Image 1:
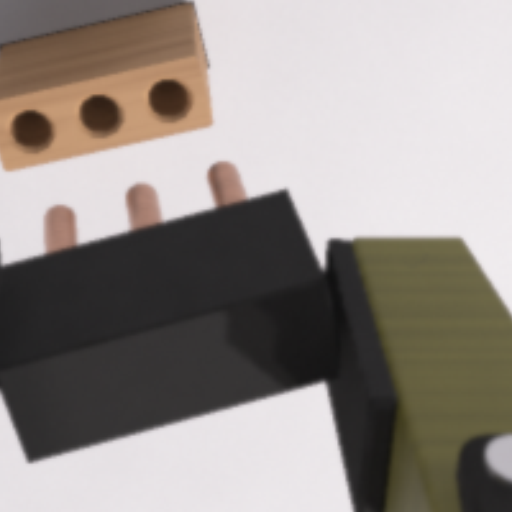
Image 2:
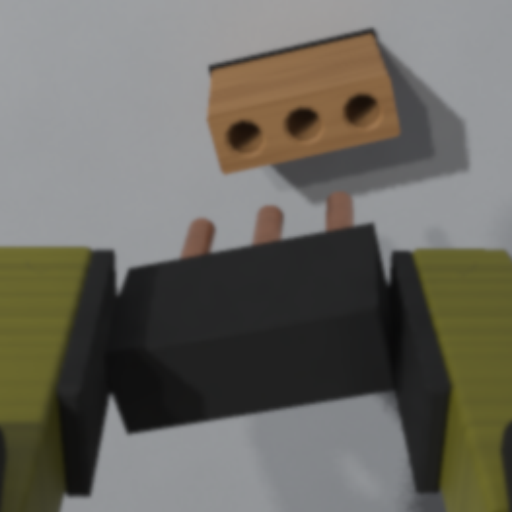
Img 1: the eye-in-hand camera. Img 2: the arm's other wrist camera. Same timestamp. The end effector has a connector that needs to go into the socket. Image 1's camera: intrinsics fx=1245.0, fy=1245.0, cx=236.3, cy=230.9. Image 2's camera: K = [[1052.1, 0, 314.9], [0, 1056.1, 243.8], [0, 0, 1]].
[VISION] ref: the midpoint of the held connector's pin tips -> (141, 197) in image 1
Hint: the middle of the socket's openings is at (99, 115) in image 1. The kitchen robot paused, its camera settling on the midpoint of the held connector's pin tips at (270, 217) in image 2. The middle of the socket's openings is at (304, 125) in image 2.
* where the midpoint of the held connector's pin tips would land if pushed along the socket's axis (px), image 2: (266, 138)
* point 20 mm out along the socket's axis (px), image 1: (91, 194)
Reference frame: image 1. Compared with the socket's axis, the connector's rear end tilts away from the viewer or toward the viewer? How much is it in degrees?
1° toward
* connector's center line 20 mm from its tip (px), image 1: (161, 303)
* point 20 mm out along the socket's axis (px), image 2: (312, 187)
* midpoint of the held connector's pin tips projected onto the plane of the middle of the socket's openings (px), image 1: (143, 101)
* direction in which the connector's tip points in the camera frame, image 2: [0.03, -0.47, 0.88]
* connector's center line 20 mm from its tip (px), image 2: (256, 311)
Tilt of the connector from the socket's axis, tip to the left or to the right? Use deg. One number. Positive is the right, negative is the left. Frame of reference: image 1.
-5
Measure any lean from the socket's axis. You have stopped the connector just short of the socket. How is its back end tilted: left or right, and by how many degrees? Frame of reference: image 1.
Right, 5°
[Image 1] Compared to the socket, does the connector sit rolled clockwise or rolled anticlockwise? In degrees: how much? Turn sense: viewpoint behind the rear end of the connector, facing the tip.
0°
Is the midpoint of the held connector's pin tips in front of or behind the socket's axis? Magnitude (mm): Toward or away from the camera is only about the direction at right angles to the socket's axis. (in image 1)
2.1 mm in front
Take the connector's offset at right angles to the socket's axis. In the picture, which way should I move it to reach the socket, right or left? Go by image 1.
left
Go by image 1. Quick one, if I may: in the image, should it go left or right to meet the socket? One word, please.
left
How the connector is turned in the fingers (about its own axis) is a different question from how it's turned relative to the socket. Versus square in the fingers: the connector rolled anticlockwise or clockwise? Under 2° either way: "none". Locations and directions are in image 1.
anticlockwise
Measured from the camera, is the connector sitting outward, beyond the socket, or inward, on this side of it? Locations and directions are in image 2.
Outward
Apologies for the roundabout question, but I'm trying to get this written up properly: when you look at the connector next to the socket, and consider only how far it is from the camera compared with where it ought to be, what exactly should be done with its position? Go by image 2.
Move it closer to the camera
